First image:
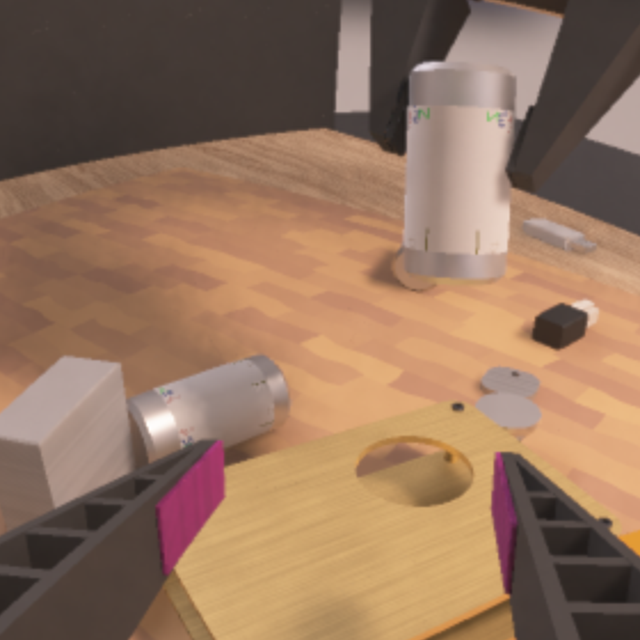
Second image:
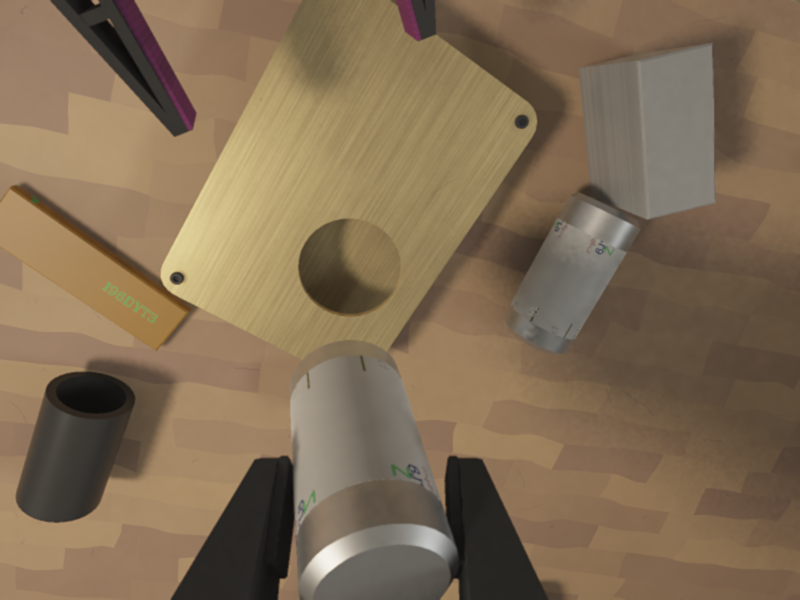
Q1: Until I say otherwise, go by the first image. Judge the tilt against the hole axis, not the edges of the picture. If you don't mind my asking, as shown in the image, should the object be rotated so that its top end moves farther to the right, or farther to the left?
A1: Its top end should move 3° farther to the right.
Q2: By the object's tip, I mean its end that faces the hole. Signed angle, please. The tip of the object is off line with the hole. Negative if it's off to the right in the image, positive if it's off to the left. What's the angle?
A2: -3°
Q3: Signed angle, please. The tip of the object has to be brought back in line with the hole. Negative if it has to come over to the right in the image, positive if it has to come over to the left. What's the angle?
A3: 3°
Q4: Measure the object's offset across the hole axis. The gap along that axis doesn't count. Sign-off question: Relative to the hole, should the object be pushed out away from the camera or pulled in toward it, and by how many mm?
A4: In toward the camera, 10 mm
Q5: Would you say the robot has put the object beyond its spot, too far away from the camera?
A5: Yes
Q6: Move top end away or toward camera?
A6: toward
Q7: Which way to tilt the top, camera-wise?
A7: Toward the camera.
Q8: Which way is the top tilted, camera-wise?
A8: Away from the camera.
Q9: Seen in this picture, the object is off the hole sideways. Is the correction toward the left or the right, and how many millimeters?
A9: Toward the left, 5 mm
